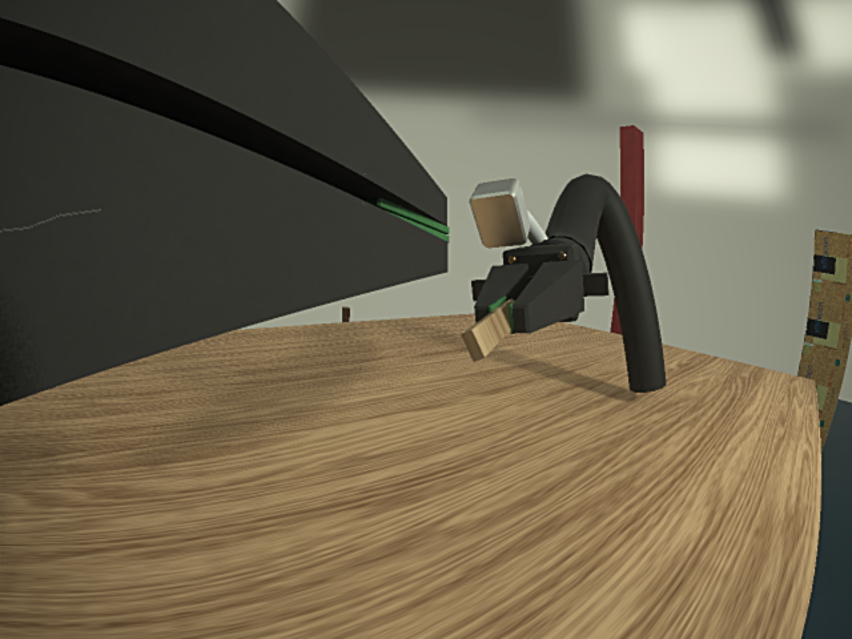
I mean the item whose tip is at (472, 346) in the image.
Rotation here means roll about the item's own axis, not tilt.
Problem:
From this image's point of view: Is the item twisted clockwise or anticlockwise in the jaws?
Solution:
anticlockwise
